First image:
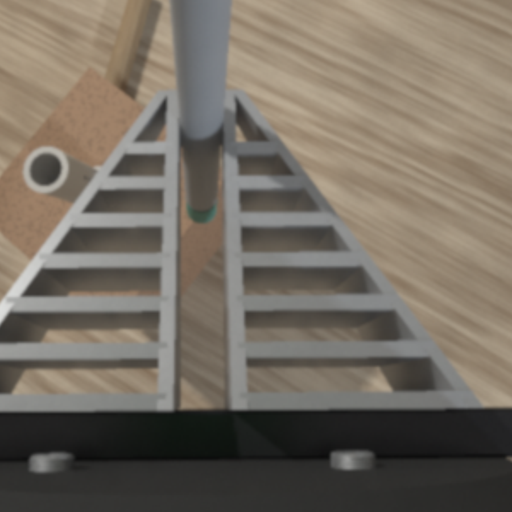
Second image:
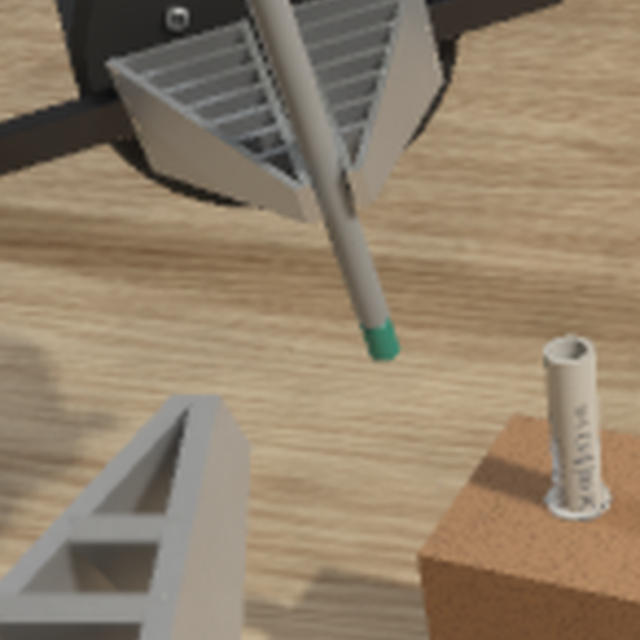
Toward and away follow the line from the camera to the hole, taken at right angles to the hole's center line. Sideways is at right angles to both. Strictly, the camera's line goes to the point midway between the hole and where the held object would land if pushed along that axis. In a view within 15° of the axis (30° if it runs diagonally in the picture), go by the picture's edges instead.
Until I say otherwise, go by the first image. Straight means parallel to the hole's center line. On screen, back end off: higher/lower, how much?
Higher, 12.6°
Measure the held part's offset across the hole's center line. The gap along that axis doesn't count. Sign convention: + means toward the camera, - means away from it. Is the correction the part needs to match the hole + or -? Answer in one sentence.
The correction is -.
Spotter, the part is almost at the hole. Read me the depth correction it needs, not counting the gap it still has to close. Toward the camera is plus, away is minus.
-40 mm
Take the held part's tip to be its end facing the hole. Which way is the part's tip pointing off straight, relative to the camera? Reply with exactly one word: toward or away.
away
